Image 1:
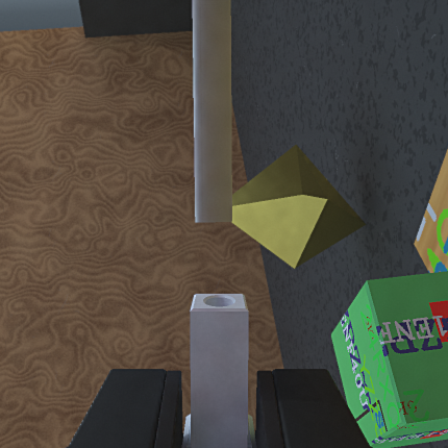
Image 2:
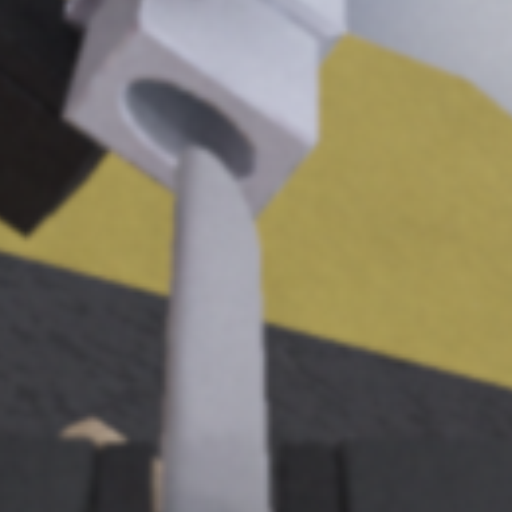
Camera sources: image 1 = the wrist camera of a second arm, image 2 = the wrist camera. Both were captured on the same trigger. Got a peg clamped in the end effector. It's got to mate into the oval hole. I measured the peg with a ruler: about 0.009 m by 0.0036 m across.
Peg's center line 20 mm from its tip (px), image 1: (213, 86)
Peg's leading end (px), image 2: (217, 215)
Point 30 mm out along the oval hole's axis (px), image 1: (219, 95)
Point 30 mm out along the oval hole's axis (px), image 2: (161, 344)
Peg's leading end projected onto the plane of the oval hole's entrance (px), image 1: (214, 298)
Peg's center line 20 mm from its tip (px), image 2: (217, 377)
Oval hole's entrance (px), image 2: (189, 132)
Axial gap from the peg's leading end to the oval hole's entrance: 11.7 mm
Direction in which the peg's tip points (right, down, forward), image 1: [0.01, 0.99, 0.11]

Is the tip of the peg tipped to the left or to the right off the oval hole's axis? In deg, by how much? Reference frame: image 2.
2° left

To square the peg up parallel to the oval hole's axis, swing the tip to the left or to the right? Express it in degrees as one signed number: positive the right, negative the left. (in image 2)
2
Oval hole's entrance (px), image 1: (219, 300)

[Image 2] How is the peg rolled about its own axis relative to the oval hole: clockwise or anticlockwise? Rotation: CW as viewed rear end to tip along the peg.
Clockwise

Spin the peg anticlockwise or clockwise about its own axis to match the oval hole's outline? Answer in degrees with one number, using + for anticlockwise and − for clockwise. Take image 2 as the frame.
32
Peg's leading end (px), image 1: (214, 221)

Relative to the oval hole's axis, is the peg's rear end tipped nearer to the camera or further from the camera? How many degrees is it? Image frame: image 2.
1° further
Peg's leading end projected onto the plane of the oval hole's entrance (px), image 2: (224, 142)

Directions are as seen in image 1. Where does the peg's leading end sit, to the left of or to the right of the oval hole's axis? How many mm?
0.7 mm left

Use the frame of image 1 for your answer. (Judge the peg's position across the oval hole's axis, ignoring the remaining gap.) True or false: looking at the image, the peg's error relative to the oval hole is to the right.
False
